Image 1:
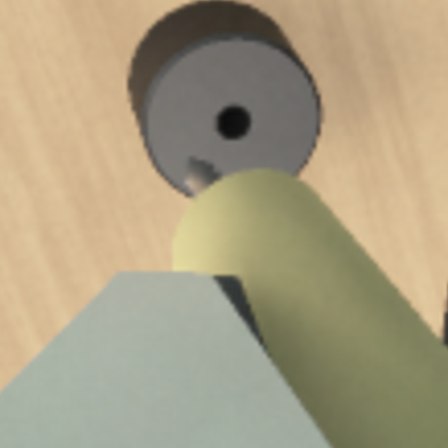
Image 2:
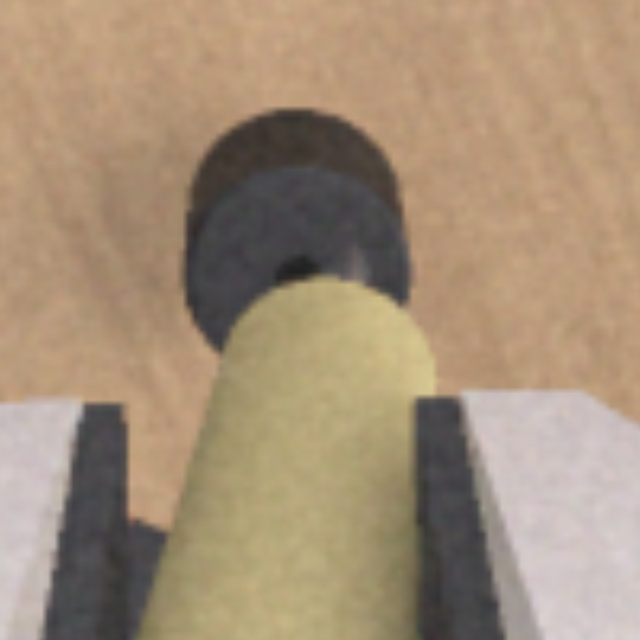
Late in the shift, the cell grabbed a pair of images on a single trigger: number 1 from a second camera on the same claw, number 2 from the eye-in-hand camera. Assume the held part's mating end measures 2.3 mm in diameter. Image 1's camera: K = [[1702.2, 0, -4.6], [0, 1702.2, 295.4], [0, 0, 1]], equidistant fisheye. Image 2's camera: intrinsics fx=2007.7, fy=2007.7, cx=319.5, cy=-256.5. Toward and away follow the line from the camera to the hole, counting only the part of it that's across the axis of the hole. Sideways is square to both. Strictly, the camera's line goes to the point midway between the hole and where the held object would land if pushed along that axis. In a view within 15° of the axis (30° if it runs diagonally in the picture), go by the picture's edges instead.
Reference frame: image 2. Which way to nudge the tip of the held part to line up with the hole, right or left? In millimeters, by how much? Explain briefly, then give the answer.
Tip at (353, 246), hole at (297, 278)
Gap along the axis ≈ 1.2 mm
Pushed straight in, it lands at (352, 237)
Its miss has a component of 58.0 px right
Scale that way ≈ 17.36 px/mm
Offset = 58.0 / 17.36 = 3.3 mm
So: left, 3.3 mm
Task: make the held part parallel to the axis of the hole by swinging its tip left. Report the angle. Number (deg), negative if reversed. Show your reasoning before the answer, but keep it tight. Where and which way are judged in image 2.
Tip at (353, 246)
30 mm back along its center line: (297, 542)
If it were straight, that would be at (387, 546)
The difference has a component of 89.0 px left
At about 23.68 px/mm, that's 89.0 / 23.68 = 3.8 mm
Its rear end leans asin(3.8 / 30) = 7° that way, so its tip points right
So: 7
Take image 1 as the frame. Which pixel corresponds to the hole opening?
(233, 122)
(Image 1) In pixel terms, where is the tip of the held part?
(189, 159)
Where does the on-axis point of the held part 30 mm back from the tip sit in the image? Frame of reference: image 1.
(324, 347)
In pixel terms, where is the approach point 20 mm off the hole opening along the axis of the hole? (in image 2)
(306, 461)
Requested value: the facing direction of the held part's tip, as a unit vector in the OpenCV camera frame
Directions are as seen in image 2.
[0.10, -0.17, 0.98]
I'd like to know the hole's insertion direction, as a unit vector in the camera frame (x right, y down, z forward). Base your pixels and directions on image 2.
[-0.03, -0.18, 0.98]
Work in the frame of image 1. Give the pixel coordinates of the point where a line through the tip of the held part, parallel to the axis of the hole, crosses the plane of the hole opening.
(187, 153)
